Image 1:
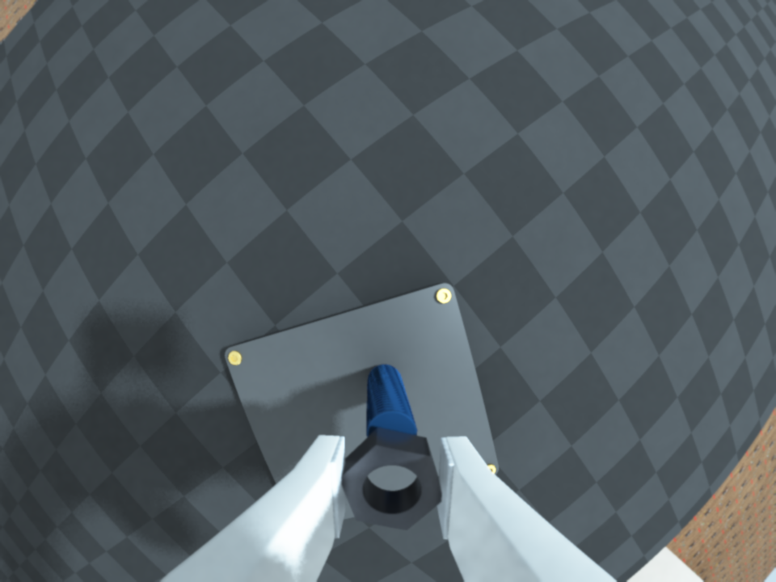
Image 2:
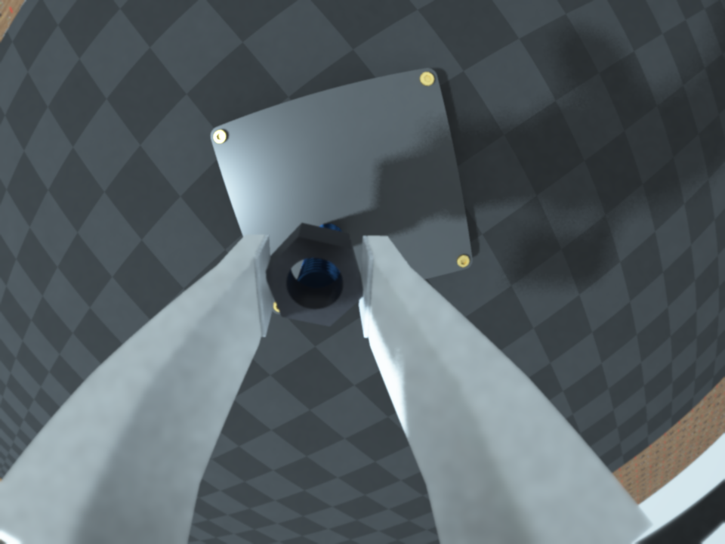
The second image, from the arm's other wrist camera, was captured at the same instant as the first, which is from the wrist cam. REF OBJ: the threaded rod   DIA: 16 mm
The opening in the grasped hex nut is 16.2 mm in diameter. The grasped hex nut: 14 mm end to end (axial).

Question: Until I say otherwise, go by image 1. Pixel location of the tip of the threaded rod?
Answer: [391, 434]

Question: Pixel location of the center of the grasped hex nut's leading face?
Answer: [392, 468]

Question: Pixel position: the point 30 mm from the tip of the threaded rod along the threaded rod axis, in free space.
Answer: [399, 485]

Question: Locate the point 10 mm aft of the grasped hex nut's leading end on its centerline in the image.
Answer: [392, 484]

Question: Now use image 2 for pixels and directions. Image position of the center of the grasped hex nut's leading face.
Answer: [316, 265]

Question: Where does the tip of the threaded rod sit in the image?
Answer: [317, 291]

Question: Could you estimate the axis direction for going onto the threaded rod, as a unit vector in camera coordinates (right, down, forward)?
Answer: [-0.04, -0.39, 0.92]

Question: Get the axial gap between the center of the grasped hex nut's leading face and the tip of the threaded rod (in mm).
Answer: 2.8

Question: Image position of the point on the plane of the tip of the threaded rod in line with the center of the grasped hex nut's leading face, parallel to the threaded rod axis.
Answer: [317, 262]

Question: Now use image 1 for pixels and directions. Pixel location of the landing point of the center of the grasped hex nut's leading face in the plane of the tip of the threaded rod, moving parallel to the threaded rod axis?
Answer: [391, 464]

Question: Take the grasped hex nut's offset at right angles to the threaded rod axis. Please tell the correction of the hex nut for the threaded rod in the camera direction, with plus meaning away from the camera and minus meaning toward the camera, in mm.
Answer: -10.6 mm

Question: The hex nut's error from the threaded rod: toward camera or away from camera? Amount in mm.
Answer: Away from camera, 10.6 mm.

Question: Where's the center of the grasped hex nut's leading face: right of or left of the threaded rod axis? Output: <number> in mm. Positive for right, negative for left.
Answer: -1.2

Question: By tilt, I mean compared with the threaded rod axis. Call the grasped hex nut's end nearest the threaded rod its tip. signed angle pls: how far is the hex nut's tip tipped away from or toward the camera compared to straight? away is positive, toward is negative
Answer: +2°

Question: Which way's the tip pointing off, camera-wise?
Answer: Away from the camera.

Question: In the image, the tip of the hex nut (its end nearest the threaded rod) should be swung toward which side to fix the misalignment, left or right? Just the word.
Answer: left

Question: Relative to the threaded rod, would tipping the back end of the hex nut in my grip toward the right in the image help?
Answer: Yes

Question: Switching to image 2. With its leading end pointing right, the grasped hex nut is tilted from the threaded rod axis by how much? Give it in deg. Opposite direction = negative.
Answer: -4
